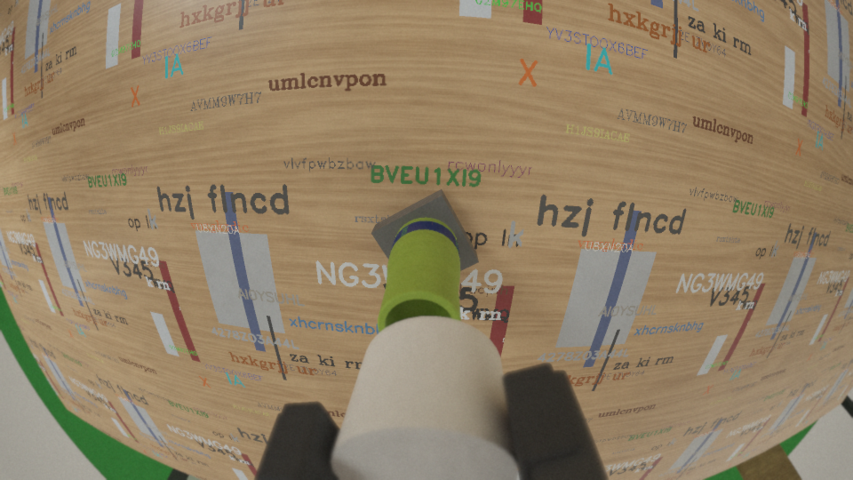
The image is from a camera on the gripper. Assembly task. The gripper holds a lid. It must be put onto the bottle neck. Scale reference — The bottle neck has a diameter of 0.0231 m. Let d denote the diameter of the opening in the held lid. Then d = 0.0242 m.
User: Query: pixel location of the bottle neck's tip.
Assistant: (419, 328)

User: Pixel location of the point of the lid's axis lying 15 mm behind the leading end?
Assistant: (428, 427)

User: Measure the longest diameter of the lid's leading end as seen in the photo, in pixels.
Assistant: 137

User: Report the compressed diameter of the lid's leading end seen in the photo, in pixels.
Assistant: 98

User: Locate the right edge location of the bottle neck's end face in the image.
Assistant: (459, 329)

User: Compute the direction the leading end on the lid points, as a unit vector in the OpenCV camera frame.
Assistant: [0.07, -0.36, 0.93]

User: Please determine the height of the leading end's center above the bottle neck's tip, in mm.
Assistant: 23

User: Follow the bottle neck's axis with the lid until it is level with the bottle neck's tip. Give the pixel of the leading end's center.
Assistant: (434, 310)

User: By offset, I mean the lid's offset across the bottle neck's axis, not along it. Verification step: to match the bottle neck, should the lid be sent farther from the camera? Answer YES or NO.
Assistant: YES

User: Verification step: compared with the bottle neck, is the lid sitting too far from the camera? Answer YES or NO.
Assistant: NO

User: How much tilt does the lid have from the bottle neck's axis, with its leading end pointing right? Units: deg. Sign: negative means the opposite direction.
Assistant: +2

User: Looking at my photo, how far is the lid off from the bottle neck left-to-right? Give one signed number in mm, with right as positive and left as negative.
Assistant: +4 mm

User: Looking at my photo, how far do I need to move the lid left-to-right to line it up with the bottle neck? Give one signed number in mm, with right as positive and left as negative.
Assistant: -4 mm
